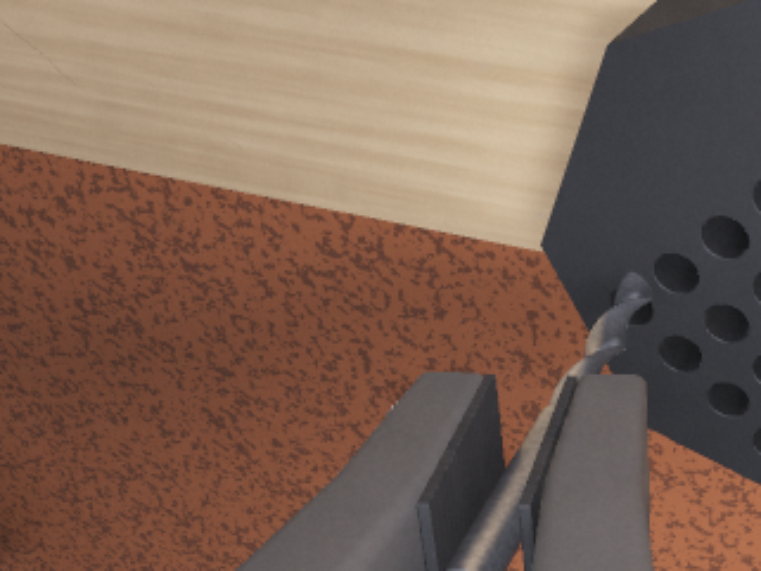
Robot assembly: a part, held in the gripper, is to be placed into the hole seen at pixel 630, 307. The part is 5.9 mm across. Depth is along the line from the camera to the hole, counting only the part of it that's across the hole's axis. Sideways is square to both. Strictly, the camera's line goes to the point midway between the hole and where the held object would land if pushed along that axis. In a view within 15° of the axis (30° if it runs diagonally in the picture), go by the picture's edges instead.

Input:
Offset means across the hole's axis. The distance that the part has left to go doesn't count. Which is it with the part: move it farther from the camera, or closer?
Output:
Move it farther from the camera, 6 mm.

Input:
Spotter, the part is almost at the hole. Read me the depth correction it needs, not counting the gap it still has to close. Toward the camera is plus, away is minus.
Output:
-6 mm

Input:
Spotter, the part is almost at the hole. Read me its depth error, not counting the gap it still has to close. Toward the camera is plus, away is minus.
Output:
+6 mm

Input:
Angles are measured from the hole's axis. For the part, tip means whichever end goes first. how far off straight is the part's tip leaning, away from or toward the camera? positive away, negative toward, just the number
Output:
+8°

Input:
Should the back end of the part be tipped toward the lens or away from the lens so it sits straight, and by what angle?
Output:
Away from the lens, 8°

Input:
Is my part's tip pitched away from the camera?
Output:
Yes.

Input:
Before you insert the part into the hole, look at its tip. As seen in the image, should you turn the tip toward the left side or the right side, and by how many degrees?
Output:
The right side, 2 degrees
